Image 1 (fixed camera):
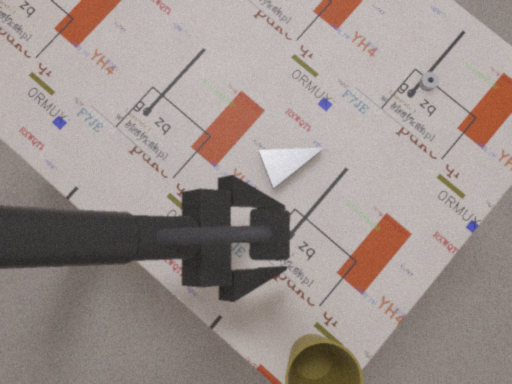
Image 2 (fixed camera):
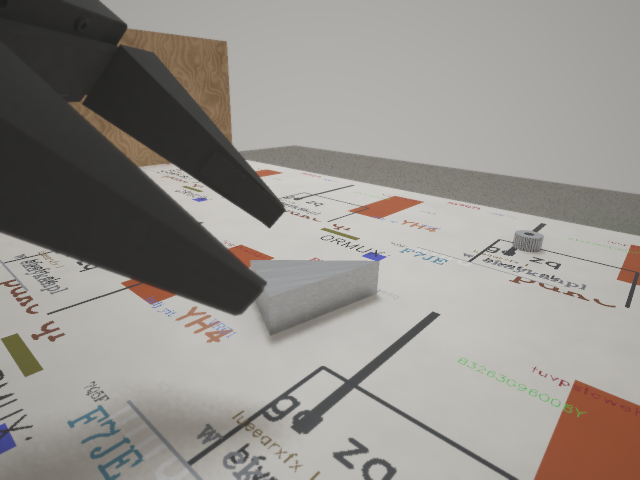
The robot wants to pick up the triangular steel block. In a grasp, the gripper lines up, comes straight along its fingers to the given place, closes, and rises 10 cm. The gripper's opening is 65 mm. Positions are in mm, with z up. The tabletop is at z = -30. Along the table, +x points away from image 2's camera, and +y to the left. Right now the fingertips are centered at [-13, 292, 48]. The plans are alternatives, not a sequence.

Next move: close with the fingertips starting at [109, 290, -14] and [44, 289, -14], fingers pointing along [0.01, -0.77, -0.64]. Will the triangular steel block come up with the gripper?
Yes.

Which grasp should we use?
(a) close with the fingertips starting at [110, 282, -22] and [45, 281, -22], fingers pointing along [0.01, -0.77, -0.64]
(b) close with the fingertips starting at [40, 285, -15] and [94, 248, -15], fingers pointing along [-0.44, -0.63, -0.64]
(a)

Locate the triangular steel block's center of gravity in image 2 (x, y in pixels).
[301, 288]

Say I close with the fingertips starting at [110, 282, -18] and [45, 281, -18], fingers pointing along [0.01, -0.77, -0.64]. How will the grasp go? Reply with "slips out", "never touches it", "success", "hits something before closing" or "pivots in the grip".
success

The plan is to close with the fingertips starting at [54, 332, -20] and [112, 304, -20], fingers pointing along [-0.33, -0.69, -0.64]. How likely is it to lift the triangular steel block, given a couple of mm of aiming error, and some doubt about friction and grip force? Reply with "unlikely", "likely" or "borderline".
unlikely

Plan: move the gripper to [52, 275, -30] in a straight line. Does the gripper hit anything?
Yes.

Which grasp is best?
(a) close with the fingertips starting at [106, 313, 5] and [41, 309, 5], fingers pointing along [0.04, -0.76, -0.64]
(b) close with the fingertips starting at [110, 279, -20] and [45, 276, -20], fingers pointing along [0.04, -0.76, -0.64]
(b)

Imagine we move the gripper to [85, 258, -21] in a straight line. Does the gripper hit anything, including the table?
Yes.

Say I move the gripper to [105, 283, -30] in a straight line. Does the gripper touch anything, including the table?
Yes.

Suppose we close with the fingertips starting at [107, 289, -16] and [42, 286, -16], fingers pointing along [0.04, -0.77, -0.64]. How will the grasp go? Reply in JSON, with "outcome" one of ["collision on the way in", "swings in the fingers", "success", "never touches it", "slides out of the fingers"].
{"outcome": "success"}
